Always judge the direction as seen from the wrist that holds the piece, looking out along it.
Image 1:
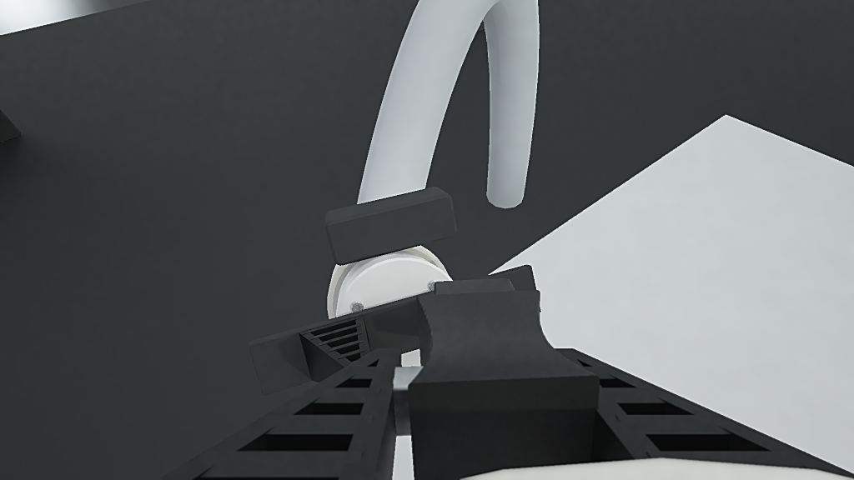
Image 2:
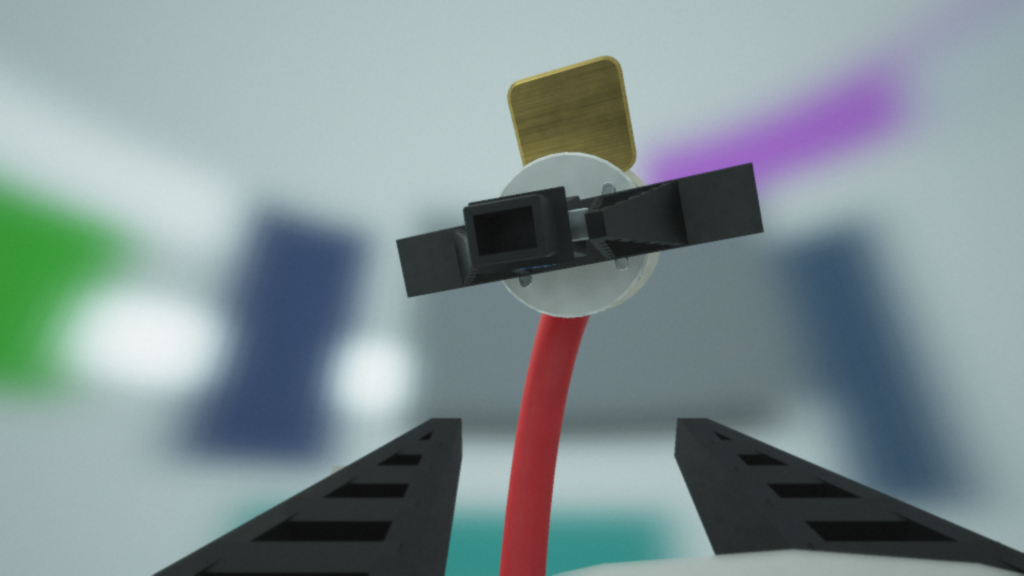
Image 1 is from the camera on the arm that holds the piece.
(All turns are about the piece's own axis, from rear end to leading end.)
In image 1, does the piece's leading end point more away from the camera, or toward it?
away
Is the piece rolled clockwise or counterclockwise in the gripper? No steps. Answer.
counterclockwise
